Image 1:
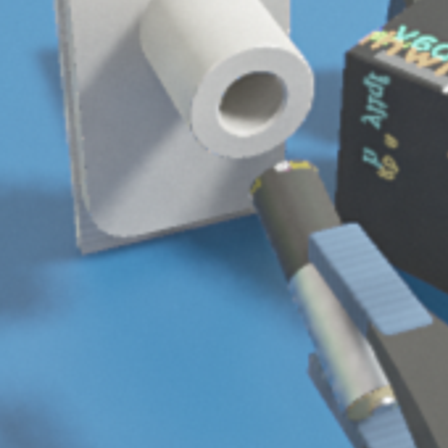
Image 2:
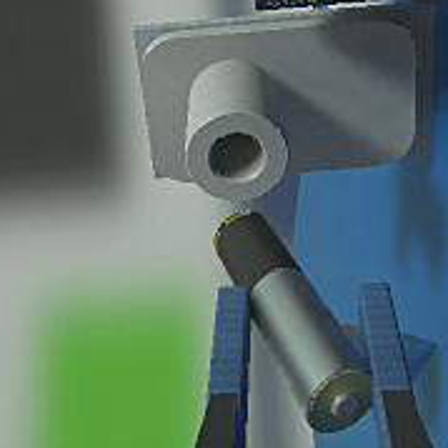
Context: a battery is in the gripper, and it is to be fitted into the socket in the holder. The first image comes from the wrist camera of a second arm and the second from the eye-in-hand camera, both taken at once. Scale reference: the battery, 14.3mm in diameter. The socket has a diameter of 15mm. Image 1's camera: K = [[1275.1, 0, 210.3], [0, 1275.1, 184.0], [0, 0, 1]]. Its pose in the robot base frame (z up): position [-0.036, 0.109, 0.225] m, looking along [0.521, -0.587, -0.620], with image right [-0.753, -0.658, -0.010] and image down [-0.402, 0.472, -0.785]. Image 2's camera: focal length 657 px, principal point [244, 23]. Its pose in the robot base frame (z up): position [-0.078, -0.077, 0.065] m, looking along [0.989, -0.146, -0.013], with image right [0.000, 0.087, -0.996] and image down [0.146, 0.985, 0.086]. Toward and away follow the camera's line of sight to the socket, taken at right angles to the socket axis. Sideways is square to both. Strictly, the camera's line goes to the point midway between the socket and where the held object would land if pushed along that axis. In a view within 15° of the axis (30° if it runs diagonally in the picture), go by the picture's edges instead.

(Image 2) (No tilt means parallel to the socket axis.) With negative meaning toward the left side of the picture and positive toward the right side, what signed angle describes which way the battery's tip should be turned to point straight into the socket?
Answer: +19°
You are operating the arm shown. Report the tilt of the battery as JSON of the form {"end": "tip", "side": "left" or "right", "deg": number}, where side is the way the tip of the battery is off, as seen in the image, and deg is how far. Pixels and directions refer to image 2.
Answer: {"end": "tip", "side": "left", "deg": 19}
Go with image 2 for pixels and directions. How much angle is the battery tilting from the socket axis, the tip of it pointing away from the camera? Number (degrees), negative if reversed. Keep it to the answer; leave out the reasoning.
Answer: 1
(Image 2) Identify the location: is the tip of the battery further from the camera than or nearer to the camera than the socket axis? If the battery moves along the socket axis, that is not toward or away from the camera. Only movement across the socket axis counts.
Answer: Further
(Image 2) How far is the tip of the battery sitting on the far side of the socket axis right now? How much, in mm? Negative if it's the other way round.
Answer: 4.5
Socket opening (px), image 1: [252, 103]
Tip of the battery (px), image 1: [281, 180]
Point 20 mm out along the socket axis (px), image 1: [288, 155]
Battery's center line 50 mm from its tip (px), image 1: [381, 402]
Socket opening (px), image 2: [237, 158]
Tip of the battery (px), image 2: [241, 235]
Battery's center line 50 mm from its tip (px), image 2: [343, 401]
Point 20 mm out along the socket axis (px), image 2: [239, 201]
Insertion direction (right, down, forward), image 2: [-0.04, -0.35, 0.94]
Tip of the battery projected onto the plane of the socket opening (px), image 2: [237, 171]
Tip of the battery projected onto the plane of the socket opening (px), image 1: [233, 106]
